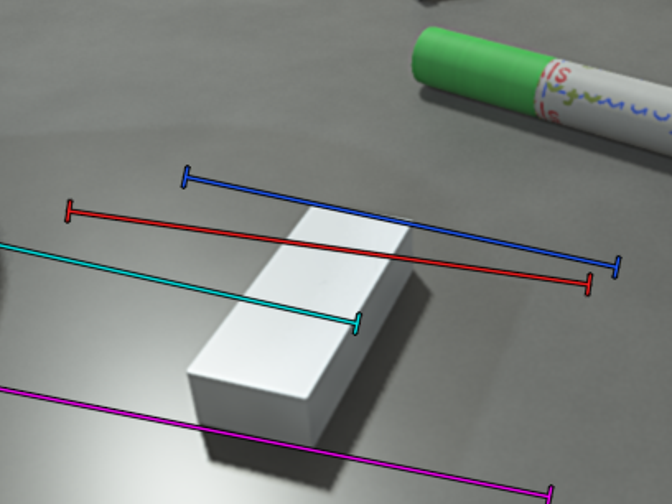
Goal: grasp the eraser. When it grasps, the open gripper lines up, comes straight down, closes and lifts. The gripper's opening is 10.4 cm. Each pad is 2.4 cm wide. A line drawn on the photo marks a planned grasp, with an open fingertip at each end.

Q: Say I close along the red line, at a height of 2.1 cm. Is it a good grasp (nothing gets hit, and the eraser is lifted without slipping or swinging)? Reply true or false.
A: false
